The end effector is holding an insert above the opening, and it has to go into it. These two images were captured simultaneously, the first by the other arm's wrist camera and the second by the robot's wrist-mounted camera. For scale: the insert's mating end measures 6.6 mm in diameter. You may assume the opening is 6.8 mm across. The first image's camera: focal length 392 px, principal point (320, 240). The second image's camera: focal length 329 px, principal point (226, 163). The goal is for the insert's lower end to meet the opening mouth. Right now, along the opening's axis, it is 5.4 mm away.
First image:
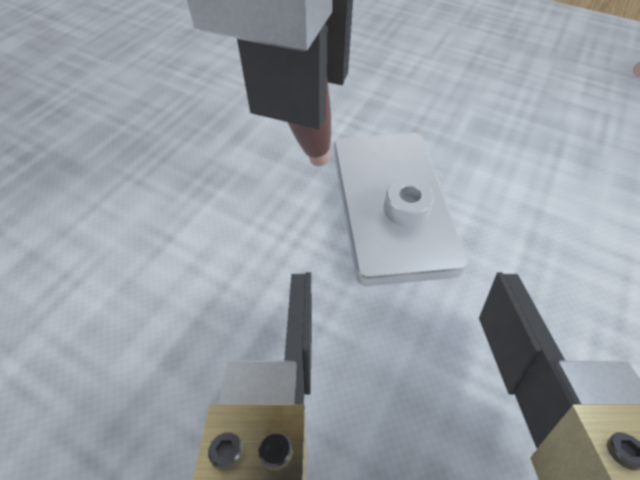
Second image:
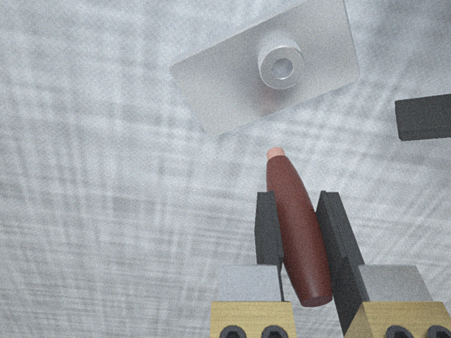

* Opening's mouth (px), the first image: (410, 194)
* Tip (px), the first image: (319, 158)
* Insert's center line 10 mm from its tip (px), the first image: (313, 135)
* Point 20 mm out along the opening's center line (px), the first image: (424, 146)
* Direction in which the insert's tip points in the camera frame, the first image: [0.17, 0.51, 0.85]
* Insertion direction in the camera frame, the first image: [0.00, 0.56, 0.83]
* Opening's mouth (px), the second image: (282, 68)
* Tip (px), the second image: (275, 152)
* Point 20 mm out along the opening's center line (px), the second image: (291, 98)
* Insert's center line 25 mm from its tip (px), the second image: (290, 209)
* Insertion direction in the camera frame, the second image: [0.00, -0.64, 0.77]
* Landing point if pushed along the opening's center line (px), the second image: (273, 144)
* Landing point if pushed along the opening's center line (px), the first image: (319, 170)
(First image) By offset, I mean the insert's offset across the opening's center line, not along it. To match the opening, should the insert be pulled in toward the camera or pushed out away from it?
Pulled in
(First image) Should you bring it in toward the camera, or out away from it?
In toward the camera
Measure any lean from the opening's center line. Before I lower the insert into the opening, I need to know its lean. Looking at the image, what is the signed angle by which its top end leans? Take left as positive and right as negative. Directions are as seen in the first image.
9°
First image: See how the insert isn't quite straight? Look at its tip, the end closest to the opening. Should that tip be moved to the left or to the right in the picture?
Left
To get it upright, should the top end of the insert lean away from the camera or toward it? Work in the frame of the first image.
away
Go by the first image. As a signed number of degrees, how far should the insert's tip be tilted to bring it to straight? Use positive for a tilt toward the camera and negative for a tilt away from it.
+5°
